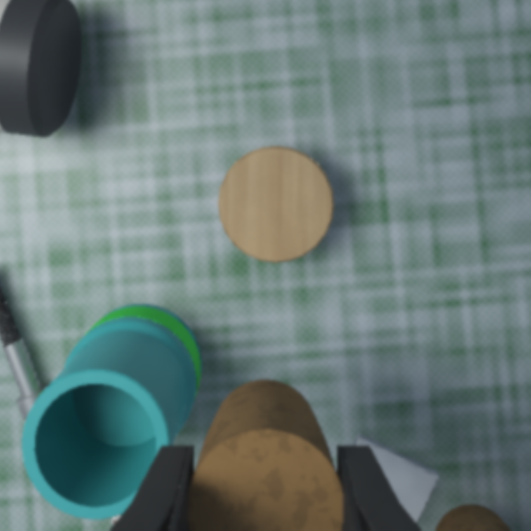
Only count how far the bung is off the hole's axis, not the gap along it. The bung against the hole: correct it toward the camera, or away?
away

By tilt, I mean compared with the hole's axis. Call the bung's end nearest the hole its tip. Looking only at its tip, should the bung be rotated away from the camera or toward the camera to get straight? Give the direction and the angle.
Away from the camera, 2°

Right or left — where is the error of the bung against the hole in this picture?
Right

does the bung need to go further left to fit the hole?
yes

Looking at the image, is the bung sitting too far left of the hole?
No
